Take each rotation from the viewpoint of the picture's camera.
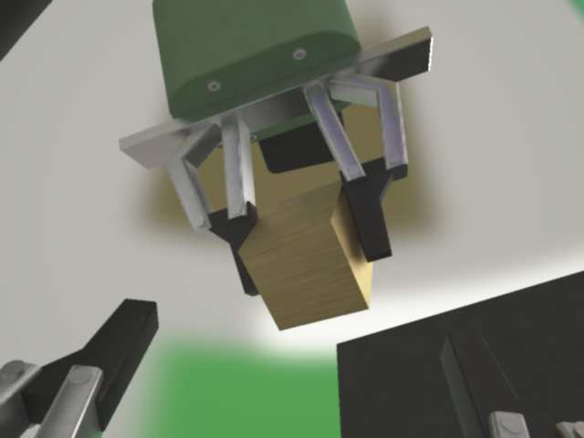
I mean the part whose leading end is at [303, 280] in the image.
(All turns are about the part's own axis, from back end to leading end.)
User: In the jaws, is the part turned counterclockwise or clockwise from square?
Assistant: Counterclockwise
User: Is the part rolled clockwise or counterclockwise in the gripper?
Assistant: Counterclockwise
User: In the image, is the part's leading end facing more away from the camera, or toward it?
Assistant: Toward
